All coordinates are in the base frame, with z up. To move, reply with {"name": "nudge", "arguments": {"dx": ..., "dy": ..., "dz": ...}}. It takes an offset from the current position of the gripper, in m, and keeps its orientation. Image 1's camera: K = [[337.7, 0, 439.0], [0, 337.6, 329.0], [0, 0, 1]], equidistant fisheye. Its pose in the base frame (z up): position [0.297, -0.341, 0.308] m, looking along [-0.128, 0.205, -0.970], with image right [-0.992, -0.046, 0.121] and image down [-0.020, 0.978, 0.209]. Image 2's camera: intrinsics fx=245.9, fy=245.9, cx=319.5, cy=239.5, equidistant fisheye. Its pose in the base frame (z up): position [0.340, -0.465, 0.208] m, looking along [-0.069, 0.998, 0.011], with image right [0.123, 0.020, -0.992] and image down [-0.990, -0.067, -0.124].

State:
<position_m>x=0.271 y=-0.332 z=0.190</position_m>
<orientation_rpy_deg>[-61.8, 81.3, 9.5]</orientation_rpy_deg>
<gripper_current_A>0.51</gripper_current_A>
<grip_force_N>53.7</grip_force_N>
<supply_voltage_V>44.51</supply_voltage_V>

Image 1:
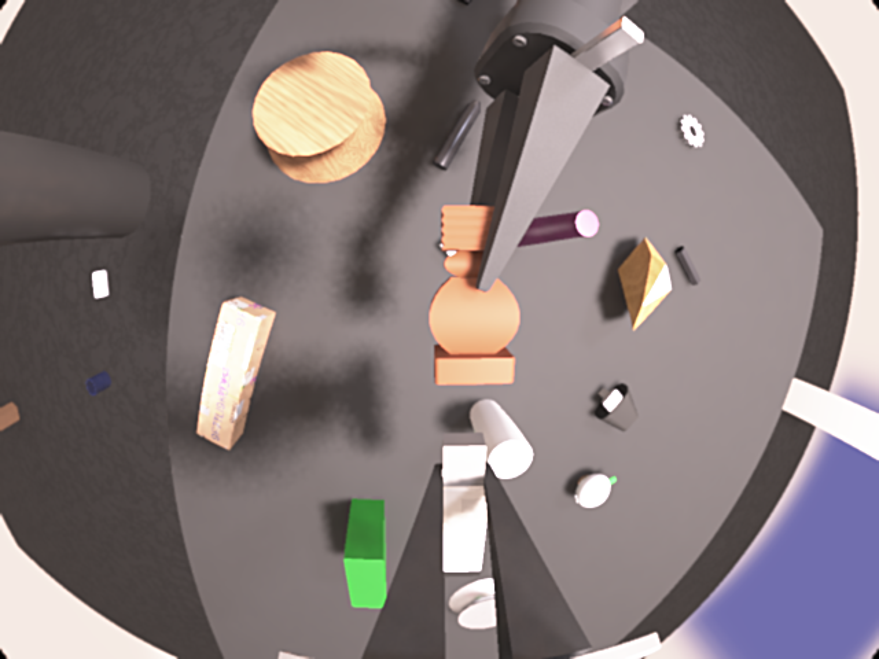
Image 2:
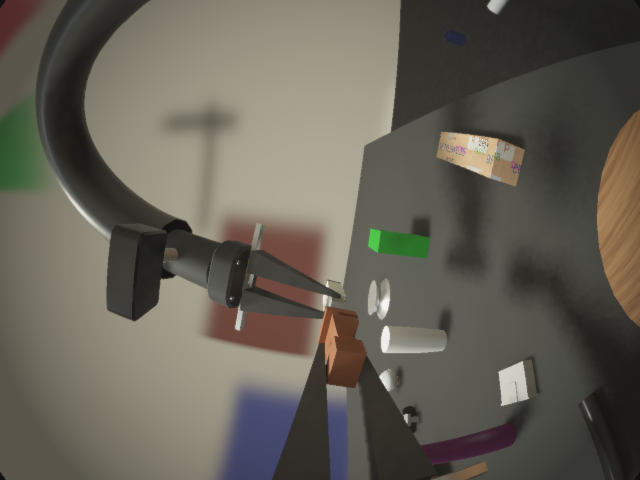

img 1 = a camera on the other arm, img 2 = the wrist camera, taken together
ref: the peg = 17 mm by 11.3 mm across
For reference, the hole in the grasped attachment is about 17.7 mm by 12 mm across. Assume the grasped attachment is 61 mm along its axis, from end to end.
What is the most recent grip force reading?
53.7 N

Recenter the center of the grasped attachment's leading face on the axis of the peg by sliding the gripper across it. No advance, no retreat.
{"name": "nudge", "arguments": {"dx": 0.002, "dy": 0.000, "dz": -0.001}}
